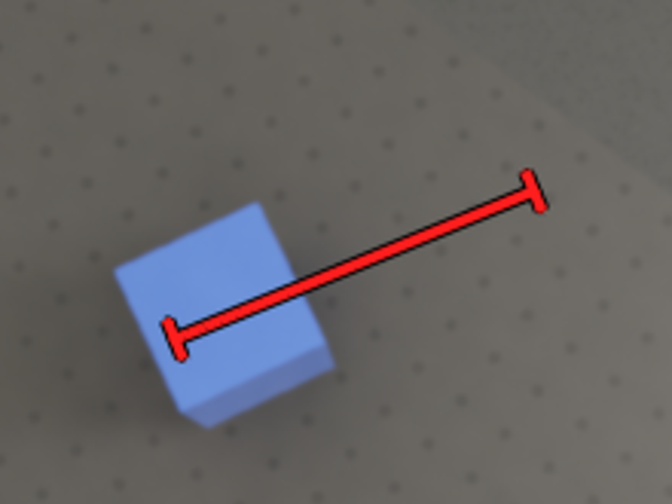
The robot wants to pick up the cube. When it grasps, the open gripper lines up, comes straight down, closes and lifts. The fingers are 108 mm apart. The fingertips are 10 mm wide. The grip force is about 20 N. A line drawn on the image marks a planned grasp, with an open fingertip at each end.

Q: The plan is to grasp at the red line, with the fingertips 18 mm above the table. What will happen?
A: A finger hits the cube on the way in.
